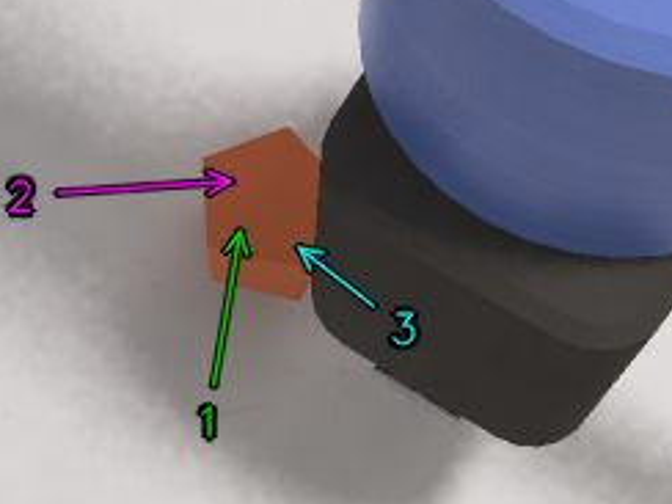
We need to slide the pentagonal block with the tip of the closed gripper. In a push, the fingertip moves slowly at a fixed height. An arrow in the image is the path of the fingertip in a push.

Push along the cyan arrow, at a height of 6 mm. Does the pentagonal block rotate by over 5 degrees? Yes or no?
No
